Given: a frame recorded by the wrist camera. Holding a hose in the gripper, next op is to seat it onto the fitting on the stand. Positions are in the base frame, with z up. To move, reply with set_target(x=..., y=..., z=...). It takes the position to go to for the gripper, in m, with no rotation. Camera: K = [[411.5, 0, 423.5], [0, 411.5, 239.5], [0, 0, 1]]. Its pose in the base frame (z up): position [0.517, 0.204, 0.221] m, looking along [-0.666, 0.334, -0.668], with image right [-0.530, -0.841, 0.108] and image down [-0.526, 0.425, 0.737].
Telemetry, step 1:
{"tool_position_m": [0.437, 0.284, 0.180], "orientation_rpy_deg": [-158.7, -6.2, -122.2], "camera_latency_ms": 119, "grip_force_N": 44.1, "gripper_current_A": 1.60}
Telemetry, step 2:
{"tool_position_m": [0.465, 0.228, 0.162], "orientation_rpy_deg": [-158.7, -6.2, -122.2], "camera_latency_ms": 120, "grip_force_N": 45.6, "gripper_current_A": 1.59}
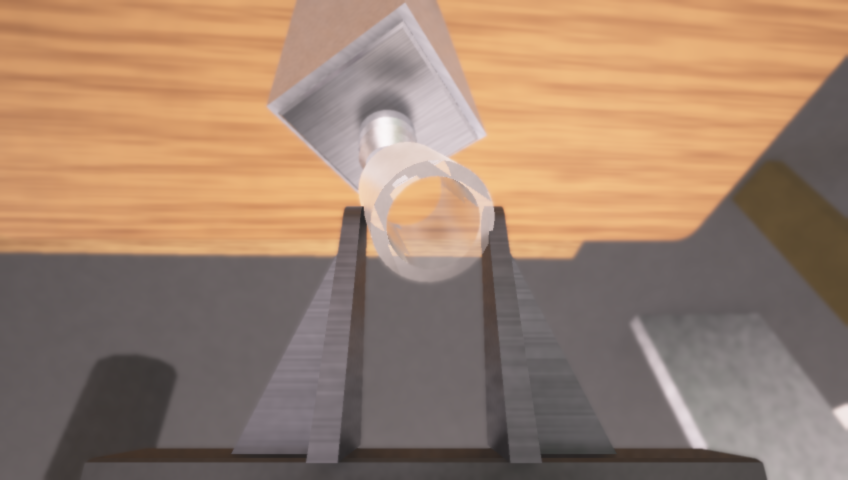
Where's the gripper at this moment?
[0.465, 0.228, 0.162]
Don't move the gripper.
set_target(x=0.465, y=0.228, z=0.162)
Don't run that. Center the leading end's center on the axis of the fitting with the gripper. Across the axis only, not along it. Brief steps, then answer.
Now at [0.465, 0.228, 0.162]
Move by [-0.002, 0.005, 0.000]
x: 0.465 - 0.002 = 0.463
y: 0.228 + 0.005 = 0.233
z: 0.162 + 0.000 = 0.162
Answer: set_target(x=0.463, y=0.233, z=0.162)
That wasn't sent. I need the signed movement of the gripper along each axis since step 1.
[0.028, -0.056, -0.018]
